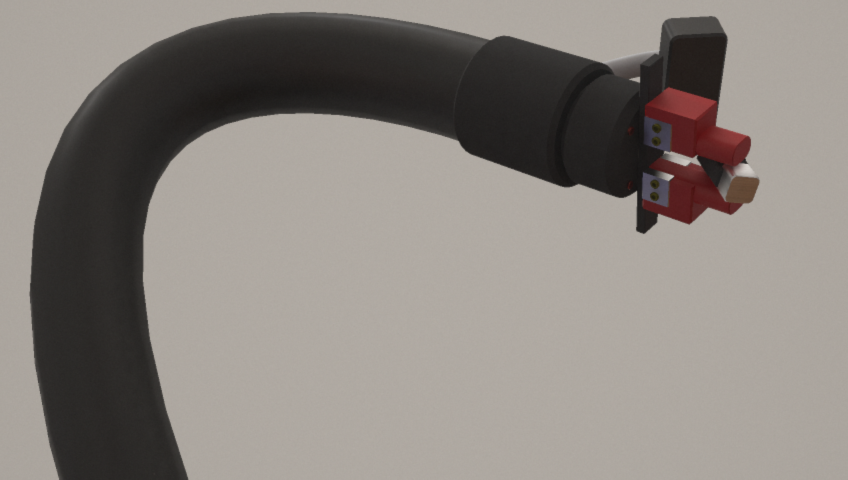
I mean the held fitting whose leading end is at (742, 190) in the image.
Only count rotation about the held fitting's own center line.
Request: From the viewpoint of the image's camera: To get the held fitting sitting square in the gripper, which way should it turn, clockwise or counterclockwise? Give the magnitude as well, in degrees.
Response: 15° counterclockwise
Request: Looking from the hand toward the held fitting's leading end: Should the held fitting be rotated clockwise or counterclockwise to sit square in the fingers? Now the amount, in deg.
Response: 15° clockwise
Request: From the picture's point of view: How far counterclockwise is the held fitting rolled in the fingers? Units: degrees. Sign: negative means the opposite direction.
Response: -15
